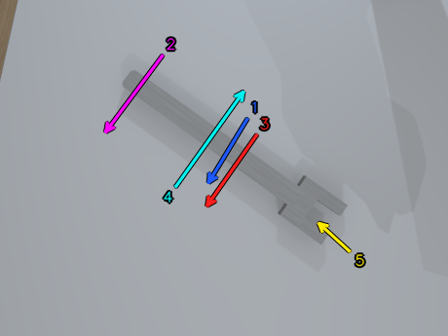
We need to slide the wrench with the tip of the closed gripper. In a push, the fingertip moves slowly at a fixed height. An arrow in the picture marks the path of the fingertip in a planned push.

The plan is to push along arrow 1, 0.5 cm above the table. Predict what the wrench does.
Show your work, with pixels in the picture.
The push goes from (247, 118) to (208, 182).
In the picture, it goes mostly down.
The center of mass is at (237, 156).
The push's line passes left of the center of mass.
Pushing down, left of the center of mass, turns it counterclockwise.
Answer: It slides, and turns counterclockwise by about 30° (seen from above).
